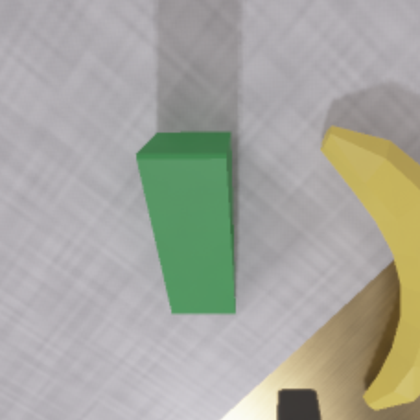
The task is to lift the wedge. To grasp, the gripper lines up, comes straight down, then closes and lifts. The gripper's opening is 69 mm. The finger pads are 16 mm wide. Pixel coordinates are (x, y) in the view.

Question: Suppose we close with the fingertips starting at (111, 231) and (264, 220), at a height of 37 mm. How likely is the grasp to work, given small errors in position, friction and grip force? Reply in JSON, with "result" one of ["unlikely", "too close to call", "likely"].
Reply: {"result": "unlikely"}
